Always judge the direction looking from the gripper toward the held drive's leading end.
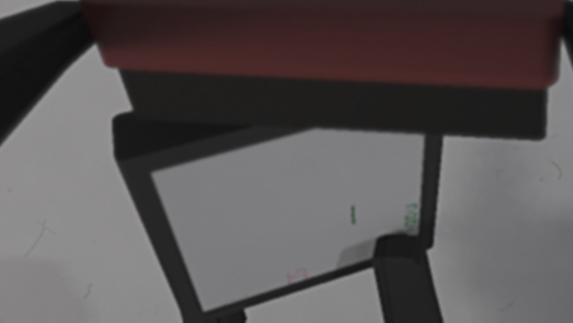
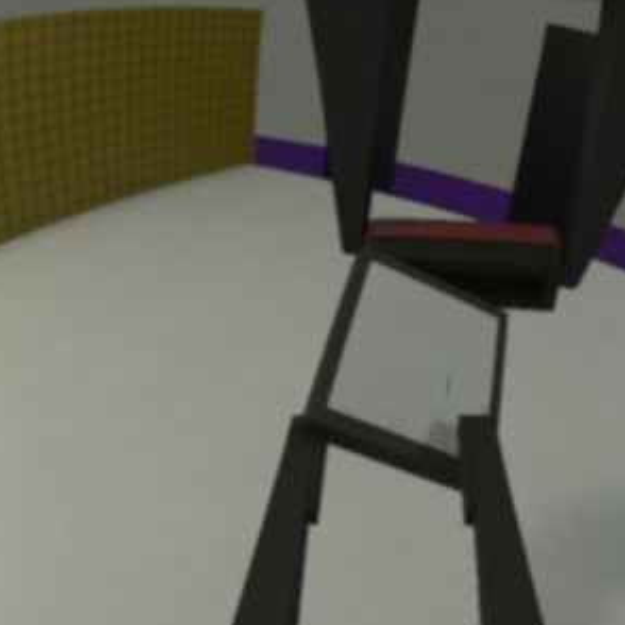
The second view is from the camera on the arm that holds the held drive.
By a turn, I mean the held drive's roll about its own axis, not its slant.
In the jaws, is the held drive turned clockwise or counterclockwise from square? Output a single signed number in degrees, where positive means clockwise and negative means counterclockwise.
25

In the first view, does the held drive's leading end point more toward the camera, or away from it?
Toward

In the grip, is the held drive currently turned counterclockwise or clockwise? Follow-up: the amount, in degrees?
Clockwise, 25°

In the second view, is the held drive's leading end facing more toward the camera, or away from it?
Away
